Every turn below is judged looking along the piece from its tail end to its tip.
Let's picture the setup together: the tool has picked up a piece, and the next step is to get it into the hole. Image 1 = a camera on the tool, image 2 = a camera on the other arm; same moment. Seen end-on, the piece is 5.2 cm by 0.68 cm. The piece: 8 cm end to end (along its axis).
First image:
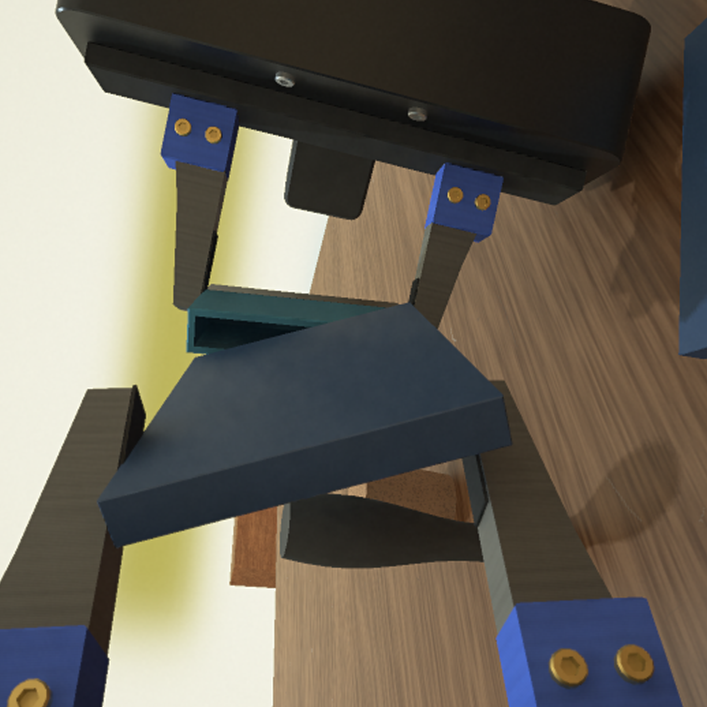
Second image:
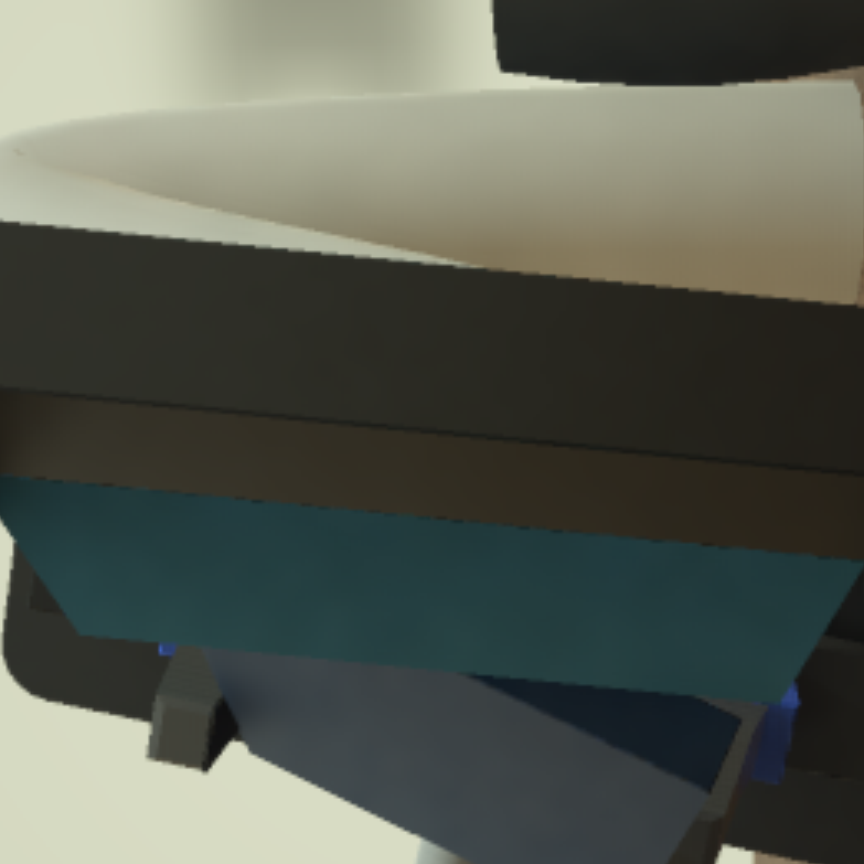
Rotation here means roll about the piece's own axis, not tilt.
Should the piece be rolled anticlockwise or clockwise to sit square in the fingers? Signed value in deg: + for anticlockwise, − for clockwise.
-13.9
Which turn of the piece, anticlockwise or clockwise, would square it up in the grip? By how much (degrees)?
Clockwise, 13.9°
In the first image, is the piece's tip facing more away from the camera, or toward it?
Away
